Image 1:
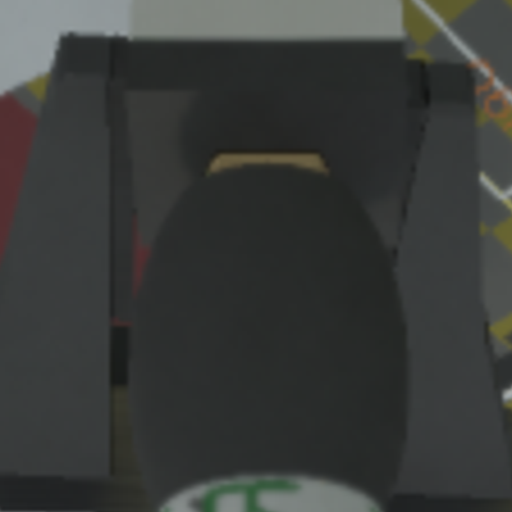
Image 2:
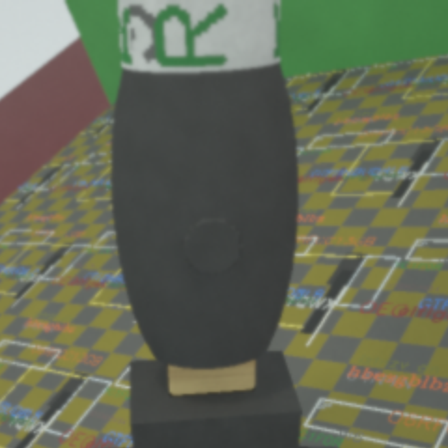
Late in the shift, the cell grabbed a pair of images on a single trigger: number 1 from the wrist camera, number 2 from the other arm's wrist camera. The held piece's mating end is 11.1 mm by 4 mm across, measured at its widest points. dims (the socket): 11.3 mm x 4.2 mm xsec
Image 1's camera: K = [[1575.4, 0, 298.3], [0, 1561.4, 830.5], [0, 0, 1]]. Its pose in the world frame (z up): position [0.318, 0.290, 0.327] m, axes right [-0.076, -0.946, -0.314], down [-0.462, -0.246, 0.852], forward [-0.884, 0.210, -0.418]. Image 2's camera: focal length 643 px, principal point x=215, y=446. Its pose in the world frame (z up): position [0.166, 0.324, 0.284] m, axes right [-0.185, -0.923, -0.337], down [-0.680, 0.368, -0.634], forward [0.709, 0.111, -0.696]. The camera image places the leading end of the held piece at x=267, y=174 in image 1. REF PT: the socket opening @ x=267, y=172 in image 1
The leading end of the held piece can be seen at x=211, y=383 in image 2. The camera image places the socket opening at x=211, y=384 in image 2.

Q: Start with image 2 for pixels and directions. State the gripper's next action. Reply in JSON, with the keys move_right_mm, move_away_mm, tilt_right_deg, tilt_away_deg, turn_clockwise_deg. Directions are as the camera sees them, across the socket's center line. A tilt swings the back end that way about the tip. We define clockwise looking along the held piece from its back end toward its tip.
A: {"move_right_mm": 0.0, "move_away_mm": 0.0, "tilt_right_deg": 0, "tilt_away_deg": 0, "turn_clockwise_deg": 0}
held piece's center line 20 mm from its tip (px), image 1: x=269, y=347
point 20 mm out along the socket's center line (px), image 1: x=269, y=345
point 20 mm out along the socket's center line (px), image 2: x=206, y=237
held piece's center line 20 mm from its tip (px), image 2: x=206, y=236
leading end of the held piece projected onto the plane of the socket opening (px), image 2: x=211, y=384
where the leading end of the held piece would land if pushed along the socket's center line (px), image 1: x=267, y=172

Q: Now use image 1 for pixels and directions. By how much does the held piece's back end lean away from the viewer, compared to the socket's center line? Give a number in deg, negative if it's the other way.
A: 0

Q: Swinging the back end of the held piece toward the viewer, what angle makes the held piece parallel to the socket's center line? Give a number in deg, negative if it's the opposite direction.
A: 0
